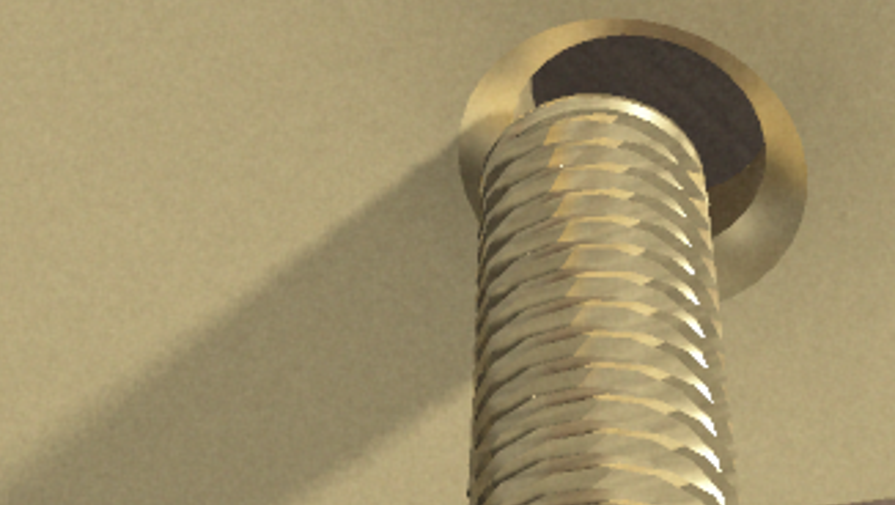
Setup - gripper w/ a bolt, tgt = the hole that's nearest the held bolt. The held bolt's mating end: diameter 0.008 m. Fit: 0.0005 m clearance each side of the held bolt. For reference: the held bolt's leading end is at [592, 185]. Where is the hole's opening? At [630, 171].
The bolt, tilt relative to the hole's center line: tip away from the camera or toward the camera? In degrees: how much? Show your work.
If it were straight, the bolt would be seen about 36° from end-on
It's seen about 34° from end-on
Its back end leans 36 - 34 = 2° toward the camera, so its tip points away from the camera
Answer: Away, 2°

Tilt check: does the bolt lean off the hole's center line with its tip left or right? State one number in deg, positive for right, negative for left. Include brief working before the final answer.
Tip at [592, 185]
10 mm back along its center line: [598, 366]
If it were straight, that would be at [539, 365]
The difference has a component of 57.5 px right
At about 32.35 px/mm, that's 57.5 / 32.35 = 1.8 mm
Its back end leans asin(1.8 / 10) = 10° that way, so its tip points left
Answer: -10

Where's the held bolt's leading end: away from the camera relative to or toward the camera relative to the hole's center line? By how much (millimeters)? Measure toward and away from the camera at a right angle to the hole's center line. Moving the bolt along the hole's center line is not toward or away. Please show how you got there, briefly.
Tip at [592, 185], hole at [630, 171]
Gap along the axis ≈ 0.8 mm
Pushed straight in, it lands at [596, 171]
Its miss has a component of 10.5 px away from the camera
Scale that way ≈ 23.68 px/mm
Offset = 10.5 / 23.68 = 0.4 mm
Answer: Away, 0.4 mm

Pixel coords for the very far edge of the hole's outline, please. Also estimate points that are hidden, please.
[601, 271]

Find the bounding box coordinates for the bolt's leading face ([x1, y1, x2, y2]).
[482, 90, 703, 275]

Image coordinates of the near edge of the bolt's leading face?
[617, 92]

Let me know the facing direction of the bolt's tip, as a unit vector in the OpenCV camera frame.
[0.01, -0.45, 0.89]
